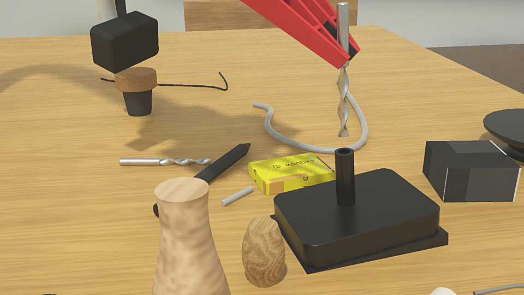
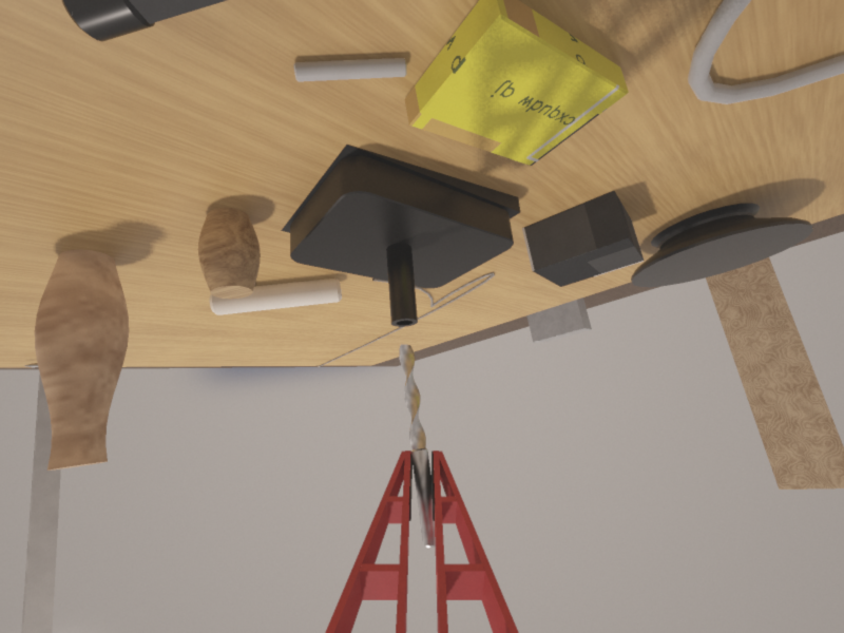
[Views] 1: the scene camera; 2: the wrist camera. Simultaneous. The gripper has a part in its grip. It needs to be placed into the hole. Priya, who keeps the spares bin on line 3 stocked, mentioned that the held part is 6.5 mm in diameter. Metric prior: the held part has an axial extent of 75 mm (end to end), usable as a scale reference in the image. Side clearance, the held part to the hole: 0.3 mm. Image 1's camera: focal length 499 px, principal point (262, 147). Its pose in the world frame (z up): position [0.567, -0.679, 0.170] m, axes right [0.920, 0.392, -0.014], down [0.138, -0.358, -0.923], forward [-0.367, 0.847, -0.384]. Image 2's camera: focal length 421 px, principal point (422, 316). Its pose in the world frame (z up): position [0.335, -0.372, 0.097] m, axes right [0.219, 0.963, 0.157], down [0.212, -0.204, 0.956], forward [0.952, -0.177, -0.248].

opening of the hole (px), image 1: (344, 151)
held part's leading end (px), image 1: (343, 136)
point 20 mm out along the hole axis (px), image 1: (342, 120)
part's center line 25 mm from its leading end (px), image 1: (343, 95)
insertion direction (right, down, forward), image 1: [0.10, 0.91, 0.41]
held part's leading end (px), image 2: (405, 345)
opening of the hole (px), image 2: (404, 322)
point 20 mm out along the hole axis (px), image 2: (407, 369)
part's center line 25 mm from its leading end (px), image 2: (413, 406)
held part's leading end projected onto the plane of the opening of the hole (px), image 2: (404, 323)
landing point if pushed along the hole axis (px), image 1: (343, 151)
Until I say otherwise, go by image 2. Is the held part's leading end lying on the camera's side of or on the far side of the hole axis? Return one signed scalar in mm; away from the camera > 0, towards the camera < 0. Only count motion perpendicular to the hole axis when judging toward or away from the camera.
0
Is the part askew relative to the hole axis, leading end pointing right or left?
left
